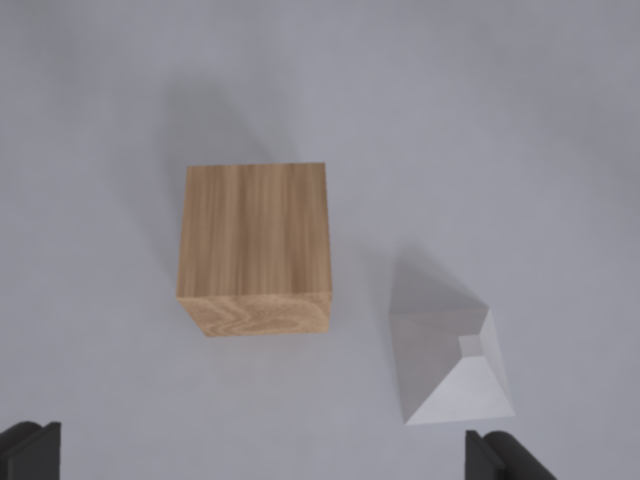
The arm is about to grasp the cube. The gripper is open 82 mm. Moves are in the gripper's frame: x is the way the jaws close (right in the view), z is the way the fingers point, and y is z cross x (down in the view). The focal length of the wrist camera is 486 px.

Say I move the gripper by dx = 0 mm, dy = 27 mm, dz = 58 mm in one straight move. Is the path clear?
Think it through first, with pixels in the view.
Path of the gripper's tip: (262, 477) to (280, 475)
Height above the table: 99 mm to 35 mm
Nothing is in the way.
Answer: Yes.
